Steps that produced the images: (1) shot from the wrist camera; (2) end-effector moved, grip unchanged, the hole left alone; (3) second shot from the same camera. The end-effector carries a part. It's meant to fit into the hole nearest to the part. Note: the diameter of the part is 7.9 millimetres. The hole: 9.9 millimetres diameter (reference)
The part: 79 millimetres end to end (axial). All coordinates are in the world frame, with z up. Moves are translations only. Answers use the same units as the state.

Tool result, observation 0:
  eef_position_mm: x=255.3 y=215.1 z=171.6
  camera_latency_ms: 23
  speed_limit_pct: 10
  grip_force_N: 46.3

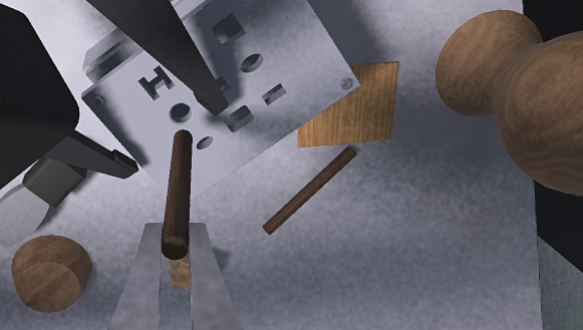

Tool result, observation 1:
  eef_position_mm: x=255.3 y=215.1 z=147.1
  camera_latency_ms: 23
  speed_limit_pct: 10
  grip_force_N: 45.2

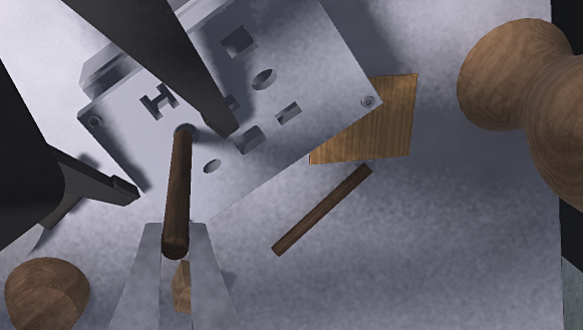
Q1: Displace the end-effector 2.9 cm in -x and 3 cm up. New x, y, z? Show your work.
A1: Now at x=255.3 y=215.1 z=147.1
Move by x=-29.0 y=0.0 z=30.0
x: 255.3 - 29.0 = 226.3
y: 215.1 + 0.0 = 215.1
z: 147.1 + 30.0 = 177.1
Final answer: x=226.3 y=215.1 z=177.1
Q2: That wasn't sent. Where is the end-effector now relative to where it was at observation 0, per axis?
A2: x=0.0 y=0.0 z=-24.5
